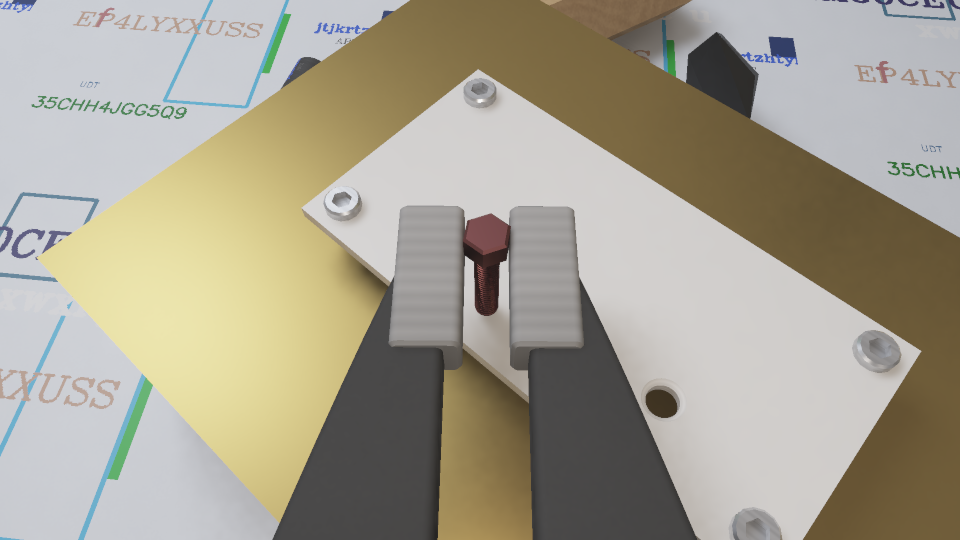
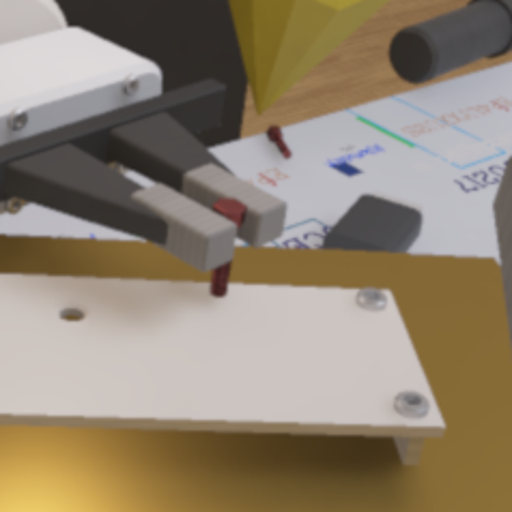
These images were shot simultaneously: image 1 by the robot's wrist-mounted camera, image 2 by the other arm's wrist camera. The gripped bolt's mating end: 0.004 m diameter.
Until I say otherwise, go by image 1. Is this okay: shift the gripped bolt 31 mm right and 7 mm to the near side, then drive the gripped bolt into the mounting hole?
Yes. It's already straight, so go ahead.
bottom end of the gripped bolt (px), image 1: (486, 306)
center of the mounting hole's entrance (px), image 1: (663, 399)
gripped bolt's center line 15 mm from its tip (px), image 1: (486, 258)
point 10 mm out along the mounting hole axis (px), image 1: (679, 374)
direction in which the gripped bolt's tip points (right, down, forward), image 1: [0.01, 0.52, 0.85]
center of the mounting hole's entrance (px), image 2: (72, 311)
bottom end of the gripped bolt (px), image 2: (218, 293)
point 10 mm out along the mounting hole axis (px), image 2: (74, 270)
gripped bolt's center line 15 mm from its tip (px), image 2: (226, 232)
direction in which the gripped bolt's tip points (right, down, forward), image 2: [-0.11, 0.86, 0.51]
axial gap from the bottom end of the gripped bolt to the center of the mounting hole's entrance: 2 mm
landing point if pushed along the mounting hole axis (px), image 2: (217, 300)
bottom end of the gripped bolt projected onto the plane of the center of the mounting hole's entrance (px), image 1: (486, 310)
